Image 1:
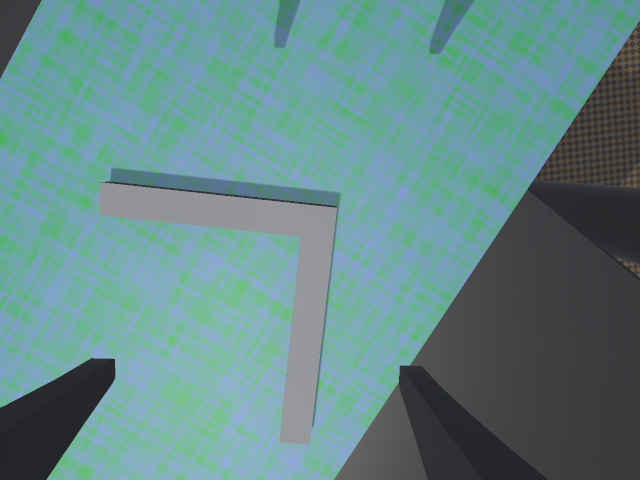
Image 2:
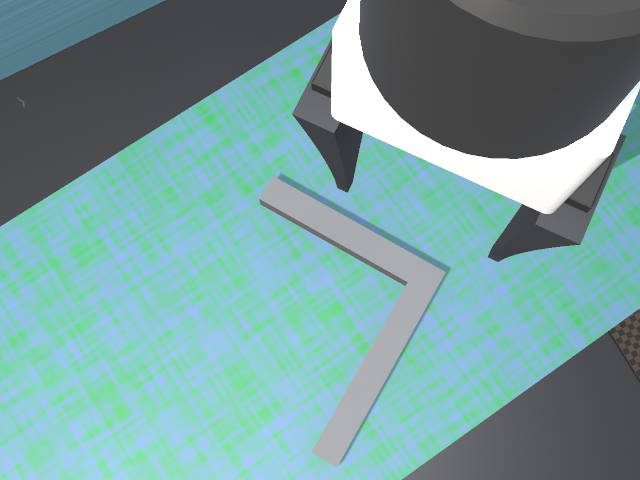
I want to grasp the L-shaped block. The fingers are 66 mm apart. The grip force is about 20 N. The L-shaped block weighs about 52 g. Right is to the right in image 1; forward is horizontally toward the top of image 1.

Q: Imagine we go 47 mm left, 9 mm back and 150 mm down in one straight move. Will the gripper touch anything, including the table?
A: No
